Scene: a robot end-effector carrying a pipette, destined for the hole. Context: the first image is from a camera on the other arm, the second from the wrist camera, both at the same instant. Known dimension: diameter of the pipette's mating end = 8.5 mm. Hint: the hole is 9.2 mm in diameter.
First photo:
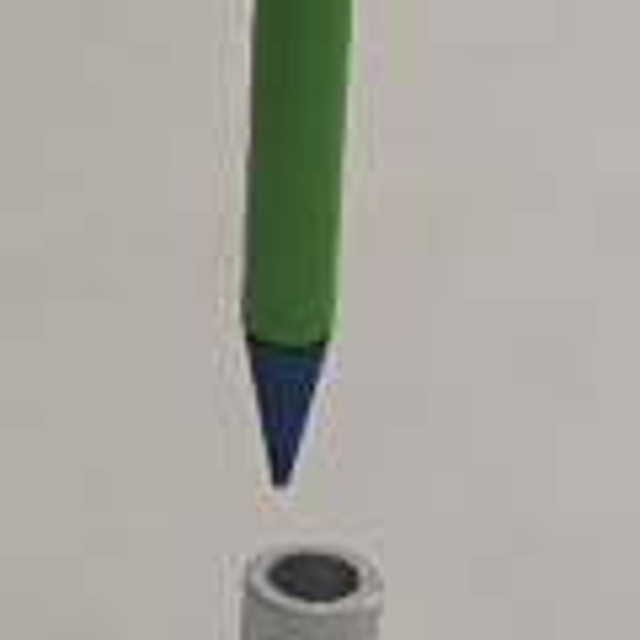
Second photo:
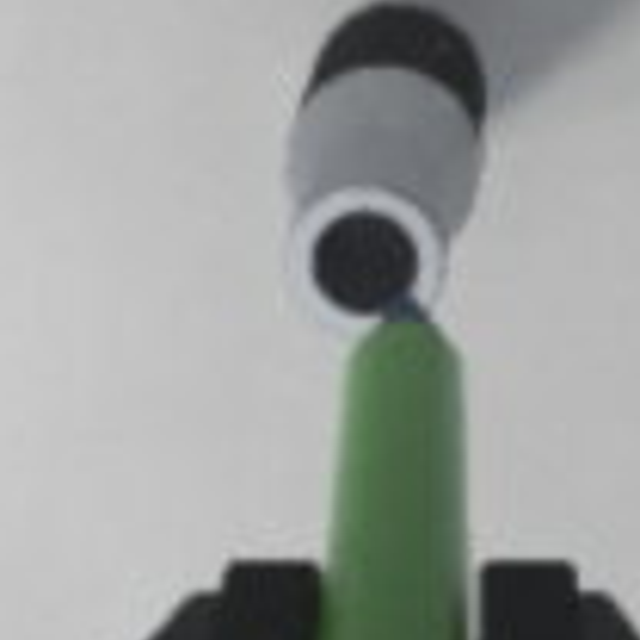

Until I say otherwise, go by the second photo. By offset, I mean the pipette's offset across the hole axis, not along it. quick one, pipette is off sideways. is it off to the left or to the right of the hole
to the right
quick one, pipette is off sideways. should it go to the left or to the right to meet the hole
to the left
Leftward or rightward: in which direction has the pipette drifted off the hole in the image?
Rightward
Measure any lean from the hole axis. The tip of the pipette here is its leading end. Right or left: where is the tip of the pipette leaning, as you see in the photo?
left
